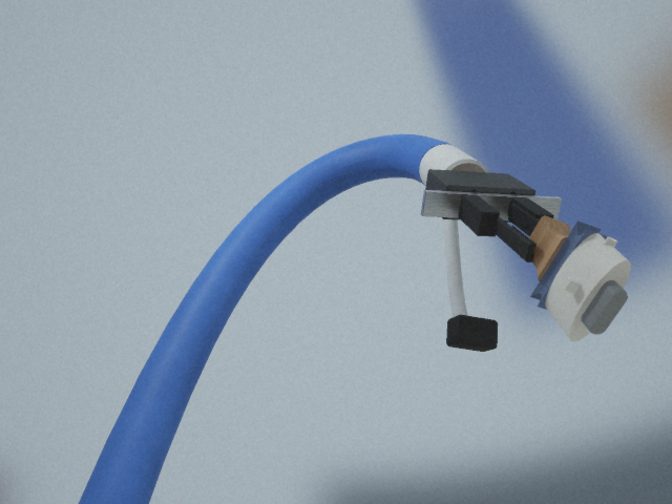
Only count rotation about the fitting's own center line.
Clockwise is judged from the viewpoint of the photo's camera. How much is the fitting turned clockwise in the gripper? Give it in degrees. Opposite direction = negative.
16
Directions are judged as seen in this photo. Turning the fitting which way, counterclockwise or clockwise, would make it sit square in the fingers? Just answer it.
Counterclockwise
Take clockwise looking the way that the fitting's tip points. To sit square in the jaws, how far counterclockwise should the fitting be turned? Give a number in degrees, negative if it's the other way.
-16
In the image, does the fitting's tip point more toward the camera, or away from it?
Toward
